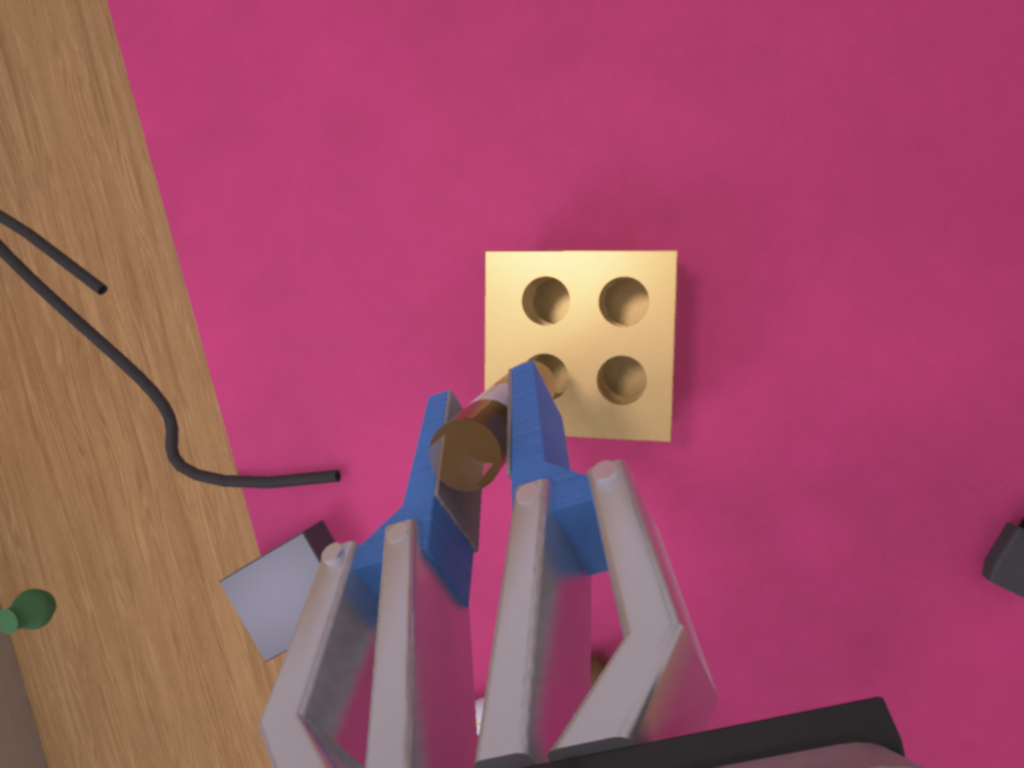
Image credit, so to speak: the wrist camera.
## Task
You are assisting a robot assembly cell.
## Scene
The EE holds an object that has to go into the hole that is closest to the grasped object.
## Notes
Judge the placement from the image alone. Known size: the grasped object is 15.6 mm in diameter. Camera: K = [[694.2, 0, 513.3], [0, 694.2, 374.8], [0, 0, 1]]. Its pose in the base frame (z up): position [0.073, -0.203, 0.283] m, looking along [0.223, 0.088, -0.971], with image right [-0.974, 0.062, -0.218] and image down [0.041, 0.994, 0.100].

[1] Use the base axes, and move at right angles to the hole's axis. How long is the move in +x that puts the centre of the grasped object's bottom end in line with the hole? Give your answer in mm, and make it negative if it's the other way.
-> -0.1
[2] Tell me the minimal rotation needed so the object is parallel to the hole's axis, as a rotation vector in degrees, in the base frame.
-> [4, 1, 0]
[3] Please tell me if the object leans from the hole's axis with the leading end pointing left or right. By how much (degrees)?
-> left, 1 degree
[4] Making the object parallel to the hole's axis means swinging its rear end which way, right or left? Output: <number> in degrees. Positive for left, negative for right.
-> +1
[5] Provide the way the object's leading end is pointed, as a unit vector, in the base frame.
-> [0.02, -0.07, -1.00]
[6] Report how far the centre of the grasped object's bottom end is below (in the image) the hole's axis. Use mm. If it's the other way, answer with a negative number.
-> -0.2
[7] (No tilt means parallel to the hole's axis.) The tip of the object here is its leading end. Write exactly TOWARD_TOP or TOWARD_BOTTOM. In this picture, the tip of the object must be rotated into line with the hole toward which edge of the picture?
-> TOWARD_BOTTOM
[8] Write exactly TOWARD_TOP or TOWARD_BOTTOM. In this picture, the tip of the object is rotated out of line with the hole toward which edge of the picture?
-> TOWARD_TOP
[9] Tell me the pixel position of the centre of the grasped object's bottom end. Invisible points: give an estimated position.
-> (532, 384)
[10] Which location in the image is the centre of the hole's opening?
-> (544, 377)
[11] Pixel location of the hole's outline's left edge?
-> (520, 377)
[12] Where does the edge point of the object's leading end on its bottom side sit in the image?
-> (532, 405)
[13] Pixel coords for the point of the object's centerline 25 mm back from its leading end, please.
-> (517, 399)
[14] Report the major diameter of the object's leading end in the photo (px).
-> 43 px
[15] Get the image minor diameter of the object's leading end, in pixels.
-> 42 px
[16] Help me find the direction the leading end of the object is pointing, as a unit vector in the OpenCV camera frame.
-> [0.19, -0.17, 0.97]
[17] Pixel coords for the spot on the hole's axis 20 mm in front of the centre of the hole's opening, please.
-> (533, 383)
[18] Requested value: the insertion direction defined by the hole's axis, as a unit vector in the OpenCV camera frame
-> [0.22, -0.10, 0.97]
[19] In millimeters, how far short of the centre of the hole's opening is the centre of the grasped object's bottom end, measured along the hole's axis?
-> Unclear from nearly end-on: probably 13 to 39 mm. A look from the side would help.
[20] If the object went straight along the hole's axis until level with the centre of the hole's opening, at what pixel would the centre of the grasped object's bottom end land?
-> (544, 377)
